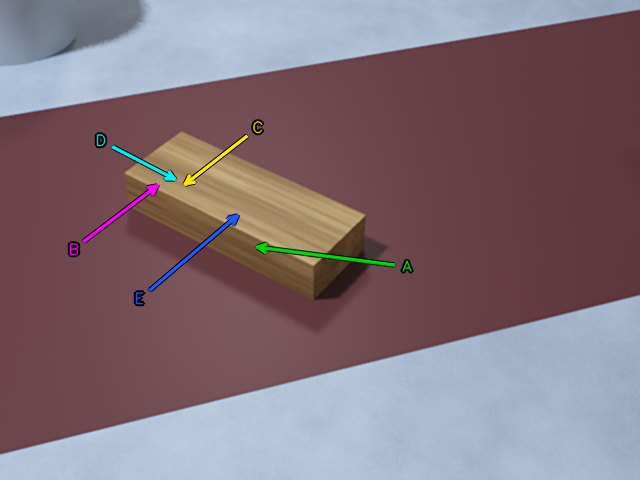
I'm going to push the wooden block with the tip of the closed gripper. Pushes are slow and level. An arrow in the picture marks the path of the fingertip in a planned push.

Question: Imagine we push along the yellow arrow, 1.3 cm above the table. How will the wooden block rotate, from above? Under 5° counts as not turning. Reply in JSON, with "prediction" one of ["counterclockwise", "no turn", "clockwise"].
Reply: {"prediction": "counterclockwise"}
